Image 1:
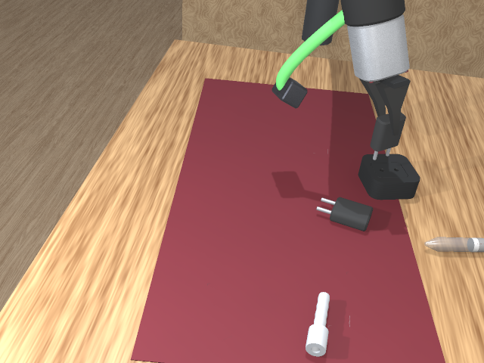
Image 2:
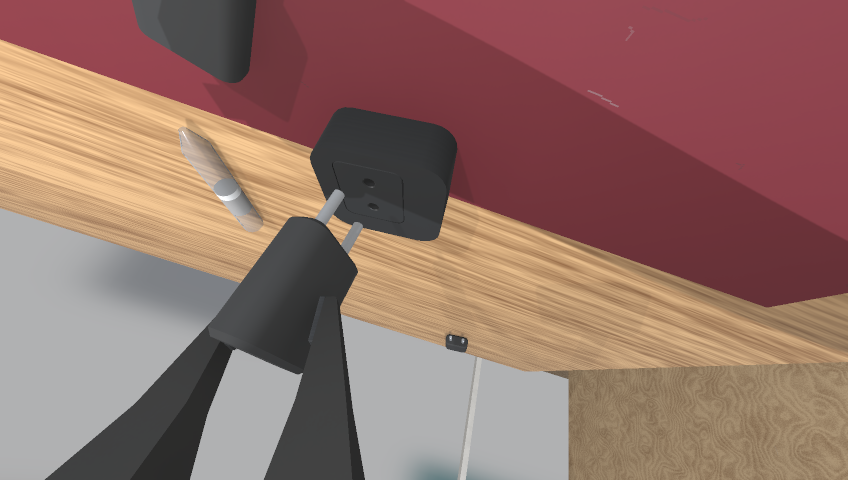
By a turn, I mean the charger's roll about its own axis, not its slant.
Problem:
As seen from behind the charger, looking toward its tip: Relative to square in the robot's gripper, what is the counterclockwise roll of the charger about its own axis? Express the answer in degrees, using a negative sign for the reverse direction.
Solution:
13
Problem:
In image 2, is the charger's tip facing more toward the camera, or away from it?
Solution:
away
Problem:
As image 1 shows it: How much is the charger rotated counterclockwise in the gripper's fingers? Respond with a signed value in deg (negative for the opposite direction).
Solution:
13
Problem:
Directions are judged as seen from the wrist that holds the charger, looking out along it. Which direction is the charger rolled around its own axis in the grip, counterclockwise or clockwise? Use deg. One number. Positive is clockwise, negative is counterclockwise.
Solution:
-13
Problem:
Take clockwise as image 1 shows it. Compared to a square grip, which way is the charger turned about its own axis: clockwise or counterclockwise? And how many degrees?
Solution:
counterclockwise, 13°
